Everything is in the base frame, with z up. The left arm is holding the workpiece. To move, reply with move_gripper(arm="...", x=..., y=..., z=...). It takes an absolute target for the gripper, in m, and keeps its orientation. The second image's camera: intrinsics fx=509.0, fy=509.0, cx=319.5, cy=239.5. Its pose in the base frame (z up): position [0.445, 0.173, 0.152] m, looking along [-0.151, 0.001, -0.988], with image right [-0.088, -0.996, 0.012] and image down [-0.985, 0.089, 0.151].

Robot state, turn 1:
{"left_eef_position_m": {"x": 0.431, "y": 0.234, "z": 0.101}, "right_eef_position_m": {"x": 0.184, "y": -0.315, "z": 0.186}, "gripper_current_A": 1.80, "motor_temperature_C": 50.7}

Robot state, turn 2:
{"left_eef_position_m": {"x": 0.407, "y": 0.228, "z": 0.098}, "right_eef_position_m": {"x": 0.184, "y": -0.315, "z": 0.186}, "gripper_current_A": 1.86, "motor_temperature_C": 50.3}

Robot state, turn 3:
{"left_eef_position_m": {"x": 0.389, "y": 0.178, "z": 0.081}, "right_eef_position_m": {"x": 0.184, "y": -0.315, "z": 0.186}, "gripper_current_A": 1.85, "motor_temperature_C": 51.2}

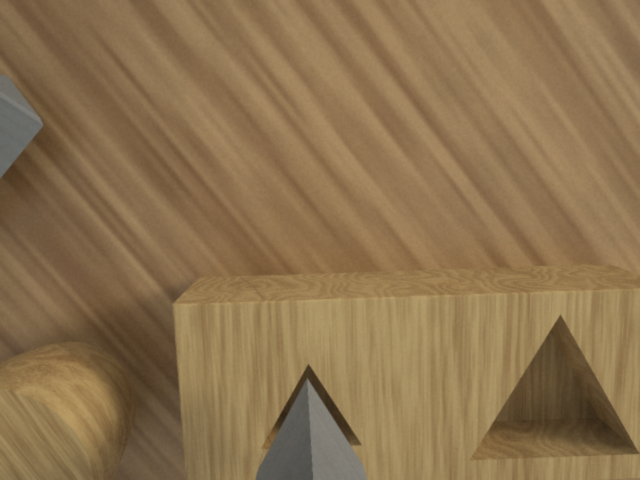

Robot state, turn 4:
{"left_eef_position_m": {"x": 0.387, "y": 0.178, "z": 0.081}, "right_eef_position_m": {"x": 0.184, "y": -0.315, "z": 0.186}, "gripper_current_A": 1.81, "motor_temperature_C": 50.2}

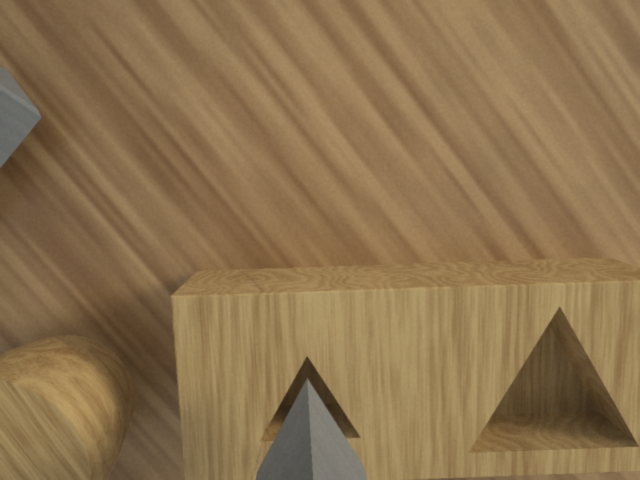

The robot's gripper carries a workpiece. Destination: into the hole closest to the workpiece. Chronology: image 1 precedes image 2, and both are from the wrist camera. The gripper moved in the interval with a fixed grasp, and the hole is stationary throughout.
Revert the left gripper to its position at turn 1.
move_gripper(arm="left", x=0.431, y=0.234, z=0.101)

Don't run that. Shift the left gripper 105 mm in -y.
move_gripper(arm="left", x=0.387, y=0.073, z=0.081)

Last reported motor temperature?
50.2 C
